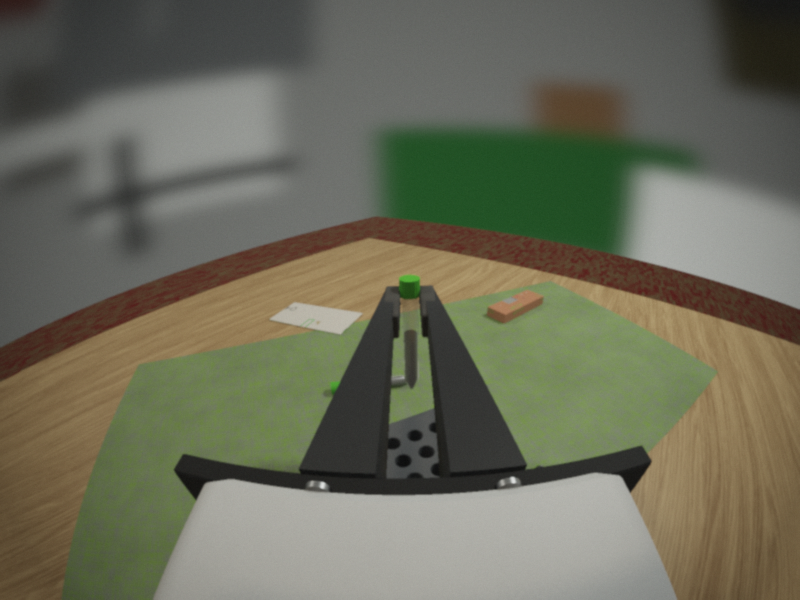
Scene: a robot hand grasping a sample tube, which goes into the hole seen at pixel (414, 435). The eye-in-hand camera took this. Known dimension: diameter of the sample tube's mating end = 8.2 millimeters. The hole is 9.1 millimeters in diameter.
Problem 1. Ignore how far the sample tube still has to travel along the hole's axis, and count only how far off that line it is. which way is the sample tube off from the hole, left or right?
left
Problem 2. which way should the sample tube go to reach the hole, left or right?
right
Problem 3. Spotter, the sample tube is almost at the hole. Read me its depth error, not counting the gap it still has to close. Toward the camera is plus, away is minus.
-15.4 mm
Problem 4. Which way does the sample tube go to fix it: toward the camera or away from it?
Toward the camera, 15.4 mm.
